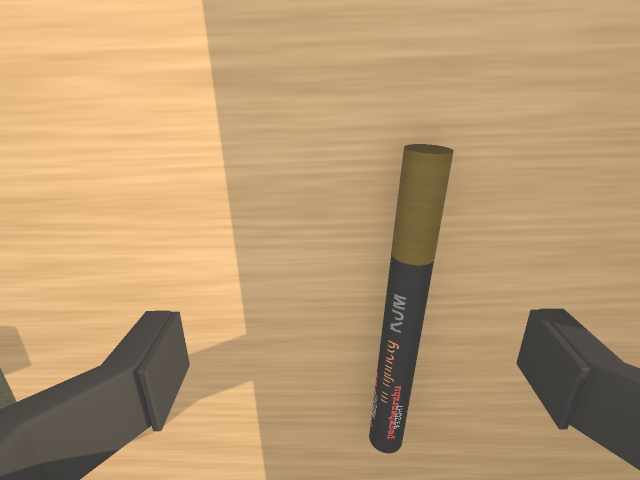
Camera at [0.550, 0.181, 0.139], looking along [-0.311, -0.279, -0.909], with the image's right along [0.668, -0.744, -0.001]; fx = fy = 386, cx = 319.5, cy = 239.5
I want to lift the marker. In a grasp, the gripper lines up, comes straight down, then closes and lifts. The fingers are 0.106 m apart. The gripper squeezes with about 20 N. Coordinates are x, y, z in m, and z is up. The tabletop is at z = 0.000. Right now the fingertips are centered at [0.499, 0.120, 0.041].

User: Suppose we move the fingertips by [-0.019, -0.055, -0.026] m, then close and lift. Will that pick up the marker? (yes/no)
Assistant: no
